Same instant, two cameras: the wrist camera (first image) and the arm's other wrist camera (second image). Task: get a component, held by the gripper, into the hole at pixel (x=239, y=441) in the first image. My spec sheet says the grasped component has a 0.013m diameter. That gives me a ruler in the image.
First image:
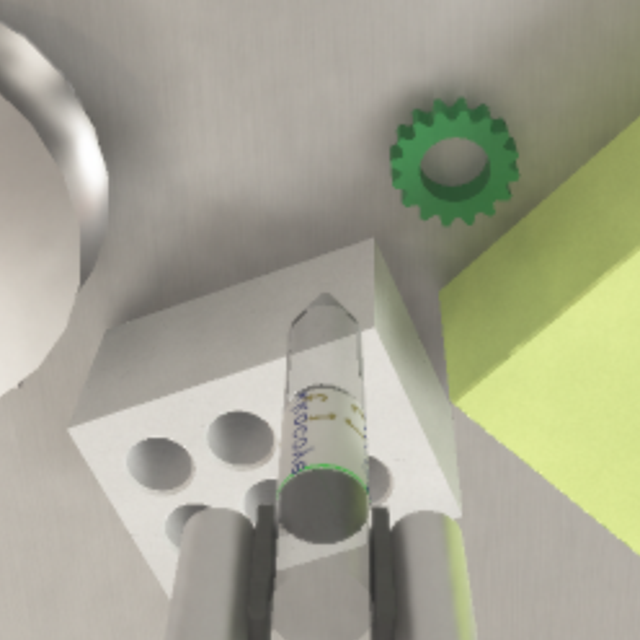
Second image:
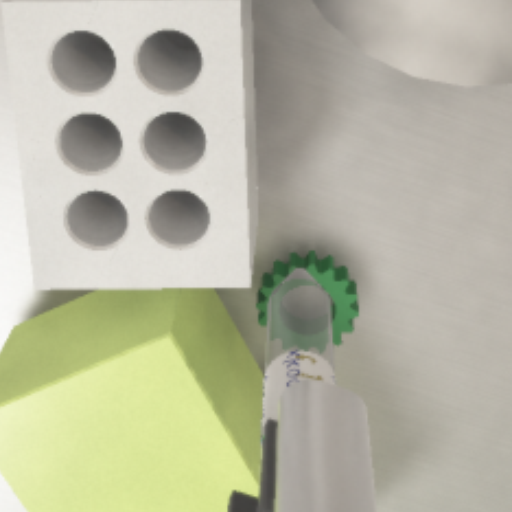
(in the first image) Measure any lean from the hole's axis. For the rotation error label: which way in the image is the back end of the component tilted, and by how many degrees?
Right, 2°
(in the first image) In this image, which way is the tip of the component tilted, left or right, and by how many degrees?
Left, 2 degrees
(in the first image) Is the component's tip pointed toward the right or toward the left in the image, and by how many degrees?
Toward the left, 2°
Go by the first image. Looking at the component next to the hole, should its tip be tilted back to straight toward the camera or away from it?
Its tip should be tilted back toward the camera.
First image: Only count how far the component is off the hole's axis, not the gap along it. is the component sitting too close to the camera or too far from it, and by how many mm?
too close to the camera, 37.8 mm
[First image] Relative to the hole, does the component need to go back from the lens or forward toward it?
Back from the lens, 37.8 mm.
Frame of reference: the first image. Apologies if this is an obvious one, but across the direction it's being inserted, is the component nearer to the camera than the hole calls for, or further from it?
nearer
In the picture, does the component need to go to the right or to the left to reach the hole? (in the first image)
It needs to go to the left.
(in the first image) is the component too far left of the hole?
no
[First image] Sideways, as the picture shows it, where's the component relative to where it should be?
Too far right
